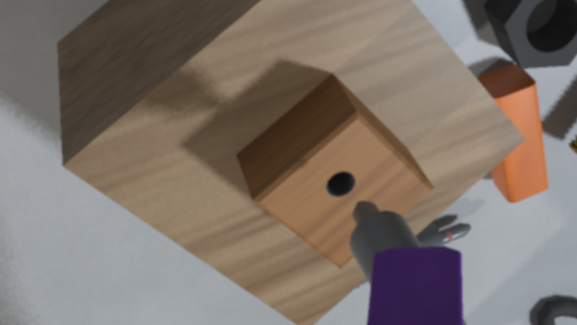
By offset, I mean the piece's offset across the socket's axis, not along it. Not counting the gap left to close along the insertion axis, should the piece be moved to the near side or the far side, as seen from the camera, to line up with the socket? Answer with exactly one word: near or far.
far
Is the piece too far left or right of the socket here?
right
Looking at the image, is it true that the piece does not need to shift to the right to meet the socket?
Yes
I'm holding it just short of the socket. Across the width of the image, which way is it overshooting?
To the right.
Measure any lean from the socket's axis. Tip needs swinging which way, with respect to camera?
Toward the camera.
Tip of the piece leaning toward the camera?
No
